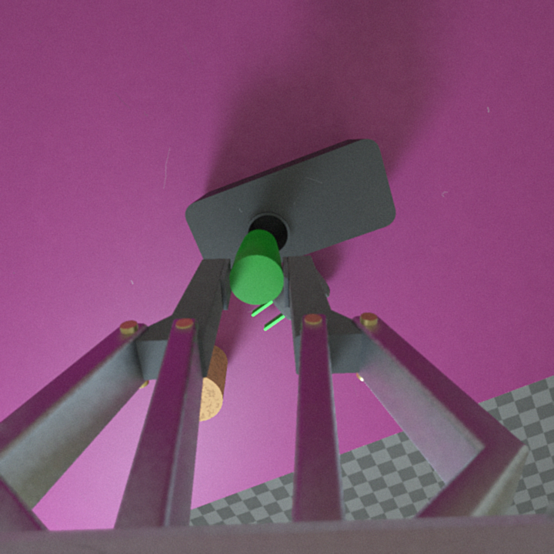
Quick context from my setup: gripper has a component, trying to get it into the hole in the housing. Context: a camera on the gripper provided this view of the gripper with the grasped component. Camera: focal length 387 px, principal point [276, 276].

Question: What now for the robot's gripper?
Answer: Swing the component's tail end 5° up in the image, pivoting on its tip. Shift the component 0.0039 m right and 0.0031 m up in the image. Then slide it straight in.

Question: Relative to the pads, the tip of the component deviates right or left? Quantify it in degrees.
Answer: 0°
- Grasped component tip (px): [259, 246]
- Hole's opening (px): [267, 235]
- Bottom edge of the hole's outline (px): [268, 254]
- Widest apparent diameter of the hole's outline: 40 px
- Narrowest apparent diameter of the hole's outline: 39 px
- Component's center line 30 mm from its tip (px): [257, 271]
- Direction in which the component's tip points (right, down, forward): [-0.01, -0.41, 0.91]
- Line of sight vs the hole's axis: 13°
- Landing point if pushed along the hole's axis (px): [260, 241]
